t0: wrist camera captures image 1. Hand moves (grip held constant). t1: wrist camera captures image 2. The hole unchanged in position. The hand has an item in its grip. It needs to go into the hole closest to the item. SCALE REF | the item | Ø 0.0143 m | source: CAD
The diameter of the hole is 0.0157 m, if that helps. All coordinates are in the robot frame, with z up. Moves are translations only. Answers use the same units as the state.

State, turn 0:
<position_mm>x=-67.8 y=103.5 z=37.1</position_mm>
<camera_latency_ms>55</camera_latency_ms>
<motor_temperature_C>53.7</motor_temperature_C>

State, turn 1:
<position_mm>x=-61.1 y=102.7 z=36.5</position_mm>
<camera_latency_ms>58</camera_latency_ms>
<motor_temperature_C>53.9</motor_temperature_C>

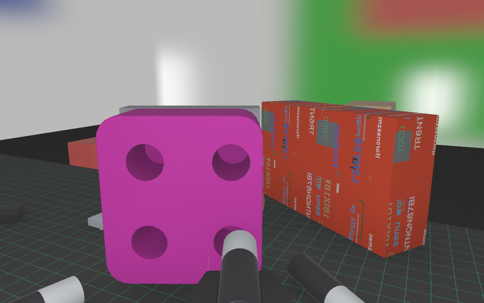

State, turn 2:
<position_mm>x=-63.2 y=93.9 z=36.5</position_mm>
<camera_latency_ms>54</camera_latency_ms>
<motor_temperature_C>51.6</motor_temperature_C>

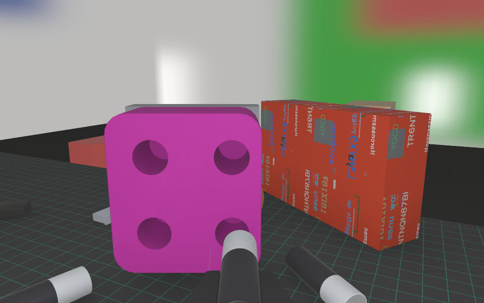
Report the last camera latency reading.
54 ms
